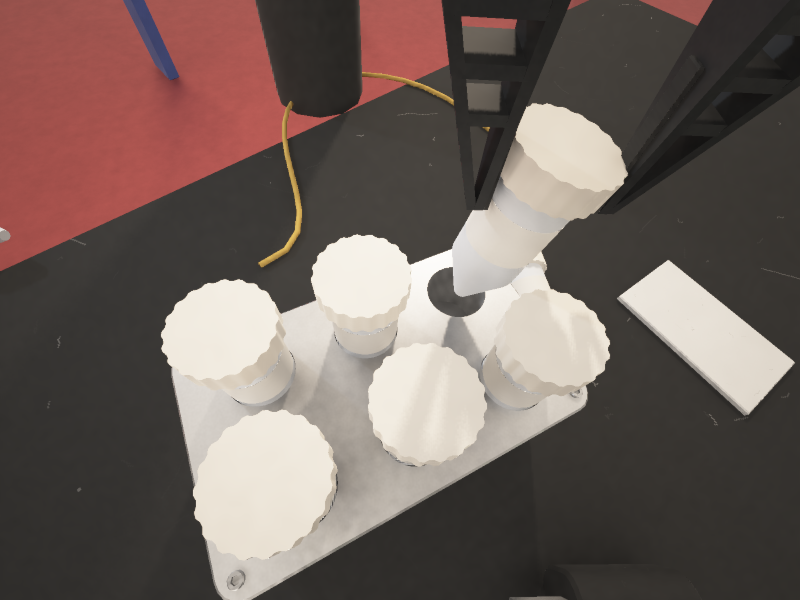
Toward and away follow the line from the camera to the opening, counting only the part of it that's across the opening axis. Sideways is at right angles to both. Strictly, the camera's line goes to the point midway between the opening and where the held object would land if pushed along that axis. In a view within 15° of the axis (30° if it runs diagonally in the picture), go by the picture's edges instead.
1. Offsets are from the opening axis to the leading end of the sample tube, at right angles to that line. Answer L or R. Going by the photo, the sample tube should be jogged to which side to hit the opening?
L

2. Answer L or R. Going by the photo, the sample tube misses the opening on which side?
R

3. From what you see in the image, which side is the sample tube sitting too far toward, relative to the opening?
The right

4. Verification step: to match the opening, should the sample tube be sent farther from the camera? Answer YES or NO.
YES

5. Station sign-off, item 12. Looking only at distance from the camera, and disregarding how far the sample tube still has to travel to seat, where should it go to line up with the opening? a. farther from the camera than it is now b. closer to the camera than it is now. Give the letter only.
a

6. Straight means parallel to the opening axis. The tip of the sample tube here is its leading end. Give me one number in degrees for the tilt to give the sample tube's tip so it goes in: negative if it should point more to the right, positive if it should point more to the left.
-10°

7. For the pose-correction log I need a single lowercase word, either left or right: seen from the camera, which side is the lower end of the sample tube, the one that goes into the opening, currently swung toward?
left
